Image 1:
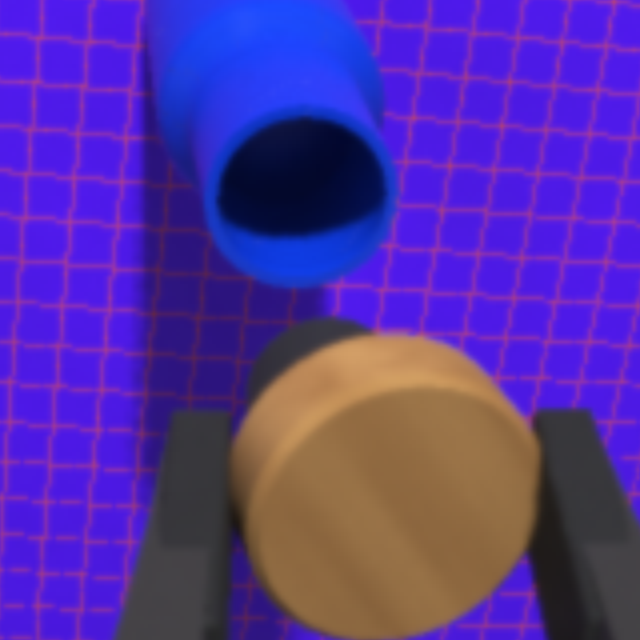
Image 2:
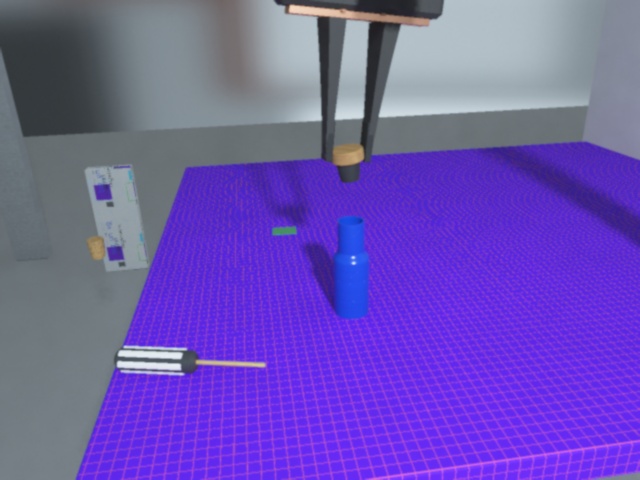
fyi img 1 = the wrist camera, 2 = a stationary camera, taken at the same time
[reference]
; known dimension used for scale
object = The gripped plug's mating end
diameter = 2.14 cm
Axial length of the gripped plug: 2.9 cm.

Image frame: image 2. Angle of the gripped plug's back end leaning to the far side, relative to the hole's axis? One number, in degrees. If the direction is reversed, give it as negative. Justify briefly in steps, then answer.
If it were straight, the gripped plug would be seen about 73° from end-on
It's seen about 70° from end-on
Its back end leans 73 - 70 = 3° to the near side, so its leading end points to the far side
Answer: -3

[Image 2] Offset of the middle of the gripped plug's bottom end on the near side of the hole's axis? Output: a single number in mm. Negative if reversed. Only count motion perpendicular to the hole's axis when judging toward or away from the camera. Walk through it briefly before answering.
Image 2: leading end at [350, 179], hole at [350, 220]
Image 1: leading end at [321, 388], hole at [302, 198]
Let g be the gap along the axis, d the offset away from image 2's camera, and s the offset to the right in image 2
s ≈ -0.5 mm
In image 2 it looks 37.3 mm out along the axis: 0.93 g + 0.36 d = 37.3
In image 1 it looks 20.6 mm out along the axis: 0.38 g + 0.74 d - 0.55 s = 20.6
Solving: g = 36.8 mm, d = 8.6 mm
Answer: -8.6

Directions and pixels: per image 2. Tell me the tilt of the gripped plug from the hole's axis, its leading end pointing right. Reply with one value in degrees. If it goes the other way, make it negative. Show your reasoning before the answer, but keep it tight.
Leading end at [350, 179]
20 mm back along its center line: [347, 158]
If it were straight, that would be at [350, 157]
The difference has a component of 2.7 px left
At about 1.12 px/mm, that's 2.7 / 1.12 = 2.4 mm
Its back end leans asin(2.4 / 20) = 7° that way, so its leading end points right
Answer: 7
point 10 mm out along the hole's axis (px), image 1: [312, 227]
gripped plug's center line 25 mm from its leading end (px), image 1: [389, 498]
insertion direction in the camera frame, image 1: [-0.11, -0.33, 0.94]
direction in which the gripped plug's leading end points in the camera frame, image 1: [-0.24, -0.29, 0.92]
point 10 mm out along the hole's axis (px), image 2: [350, 210]
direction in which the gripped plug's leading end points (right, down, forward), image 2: [0.15, 0.88, 0.45]
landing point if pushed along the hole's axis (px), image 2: [350, 217]
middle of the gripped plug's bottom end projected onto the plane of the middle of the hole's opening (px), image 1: [284, 257]
